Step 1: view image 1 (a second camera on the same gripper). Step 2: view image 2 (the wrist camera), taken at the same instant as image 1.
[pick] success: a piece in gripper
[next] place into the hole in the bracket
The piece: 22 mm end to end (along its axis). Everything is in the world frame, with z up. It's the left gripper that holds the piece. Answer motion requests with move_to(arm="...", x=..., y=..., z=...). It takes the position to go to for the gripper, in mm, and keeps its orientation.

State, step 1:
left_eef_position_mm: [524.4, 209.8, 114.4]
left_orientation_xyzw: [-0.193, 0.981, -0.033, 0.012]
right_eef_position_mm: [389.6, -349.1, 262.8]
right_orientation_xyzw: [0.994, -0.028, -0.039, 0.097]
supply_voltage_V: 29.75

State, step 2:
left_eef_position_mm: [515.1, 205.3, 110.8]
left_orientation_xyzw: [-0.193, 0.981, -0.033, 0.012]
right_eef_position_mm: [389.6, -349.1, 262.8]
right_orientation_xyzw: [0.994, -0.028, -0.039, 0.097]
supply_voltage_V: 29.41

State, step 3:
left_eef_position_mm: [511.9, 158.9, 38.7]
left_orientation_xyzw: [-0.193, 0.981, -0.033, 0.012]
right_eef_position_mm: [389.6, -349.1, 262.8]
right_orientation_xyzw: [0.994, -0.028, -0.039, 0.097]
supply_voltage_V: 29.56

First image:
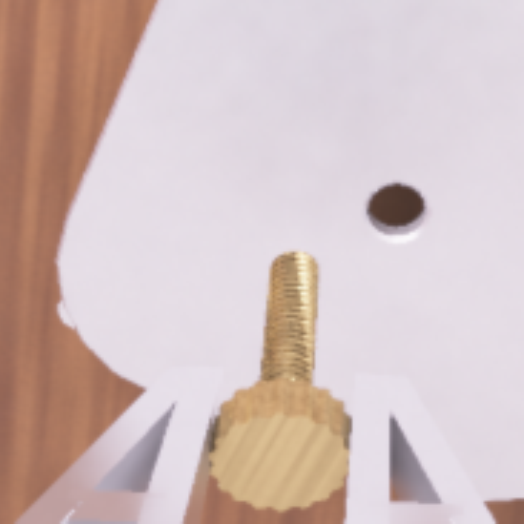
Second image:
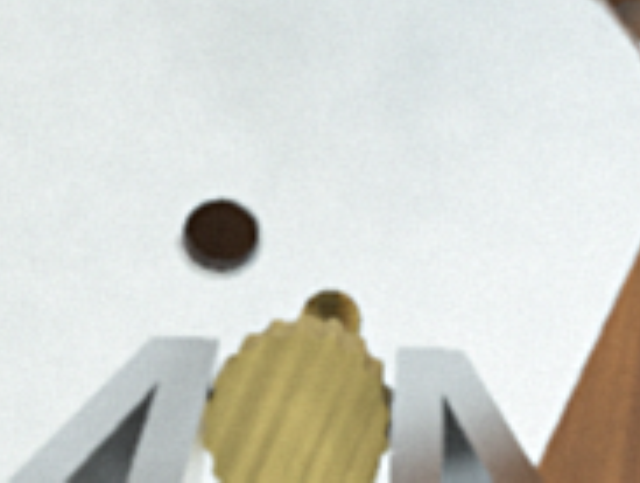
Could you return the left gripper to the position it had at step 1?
move_to(arm="left", x=524.4, y=209.8, z=114.4)
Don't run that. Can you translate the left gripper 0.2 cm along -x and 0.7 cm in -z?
move_to(arm="left", x=509.9, y=158.9, z=31.7)
